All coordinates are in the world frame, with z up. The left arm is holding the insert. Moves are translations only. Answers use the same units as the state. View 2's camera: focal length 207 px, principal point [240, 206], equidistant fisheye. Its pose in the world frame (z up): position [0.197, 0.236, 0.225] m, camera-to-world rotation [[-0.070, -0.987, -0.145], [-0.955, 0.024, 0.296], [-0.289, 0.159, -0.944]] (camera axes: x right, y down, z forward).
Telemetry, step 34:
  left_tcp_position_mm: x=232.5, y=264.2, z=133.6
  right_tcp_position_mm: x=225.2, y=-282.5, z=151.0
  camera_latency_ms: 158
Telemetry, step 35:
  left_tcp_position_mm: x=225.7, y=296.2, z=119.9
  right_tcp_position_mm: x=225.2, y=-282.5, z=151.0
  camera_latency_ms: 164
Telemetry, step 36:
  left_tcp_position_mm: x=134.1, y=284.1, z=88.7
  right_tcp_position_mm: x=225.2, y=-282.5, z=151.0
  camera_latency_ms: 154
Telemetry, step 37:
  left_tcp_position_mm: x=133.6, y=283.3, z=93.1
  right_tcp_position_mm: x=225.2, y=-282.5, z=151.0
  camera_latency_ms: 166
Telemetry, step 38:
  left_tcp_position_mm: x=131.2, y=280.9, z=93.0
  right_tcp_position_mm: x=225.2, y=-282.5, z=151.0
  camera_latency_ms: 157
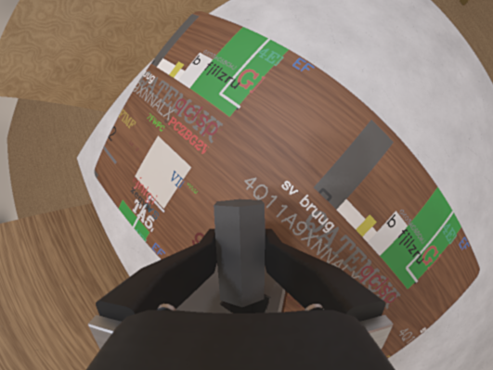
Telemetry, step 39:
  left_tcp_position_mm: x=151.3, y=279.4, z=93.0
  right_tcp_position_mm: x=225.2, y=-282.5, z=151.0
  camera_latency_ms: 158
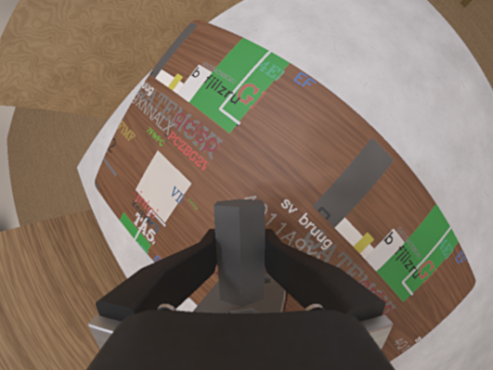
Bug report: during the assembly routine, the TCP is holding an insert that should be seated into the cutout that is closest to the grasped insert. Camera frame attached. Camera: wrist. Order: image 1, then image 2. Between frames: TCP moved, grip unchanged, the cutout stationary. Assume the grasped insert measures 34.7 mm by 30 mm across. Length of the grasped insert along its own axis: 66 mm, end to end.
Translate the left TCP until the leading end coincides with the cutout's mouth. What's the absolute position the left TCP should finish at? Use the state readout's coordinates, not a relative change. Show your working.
Now at x=151.3, y=279.4, z=93.0
Move by x=-22.8, y=-2.7, z=5.6
x: 151.3 - 22.8 = 128.5
y: 279.4 - 2.7 = 276.7
z: 93.0 + 5.6 = 98.6
So: x=128.5, y=276.7, z=98.6

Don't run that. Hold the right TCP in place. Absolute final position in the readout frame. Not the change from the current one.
x=225.2, y=-282.5, z=151.0
